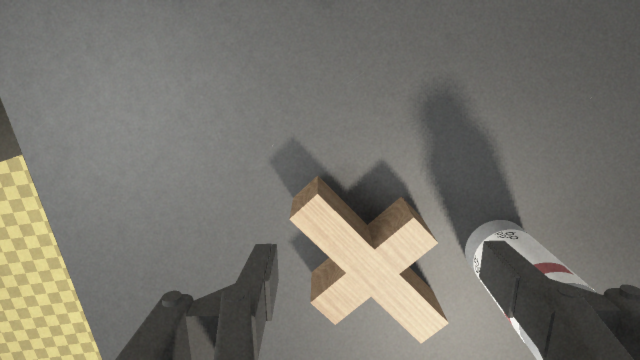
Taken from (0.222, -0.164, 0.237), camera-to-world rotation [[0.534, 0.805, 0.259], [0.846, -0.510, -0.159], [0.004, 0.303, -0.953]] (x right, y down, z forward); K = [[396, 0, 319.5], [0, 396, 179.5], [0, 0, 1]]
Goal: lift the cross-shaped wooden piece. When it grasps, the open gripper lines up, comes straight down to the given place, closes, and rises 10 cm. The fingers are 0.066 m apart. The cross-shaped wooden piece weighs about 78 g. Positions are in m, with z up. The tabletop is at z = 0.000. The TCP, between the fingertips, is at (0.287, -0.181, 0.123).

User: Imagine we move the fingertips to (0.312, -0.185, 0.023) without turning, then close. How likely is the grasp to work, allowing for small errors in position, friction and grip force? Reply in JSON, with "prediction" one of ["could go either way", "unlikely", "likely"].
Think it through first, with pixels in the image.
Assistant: Open fingertips: (313, 211) and (426, 210)
Their height above the table: 0.023 m
Way in: a finger hits the cross-shaped wooden piece at (312, 229).
Answer: {"prediction": "unlikely"}
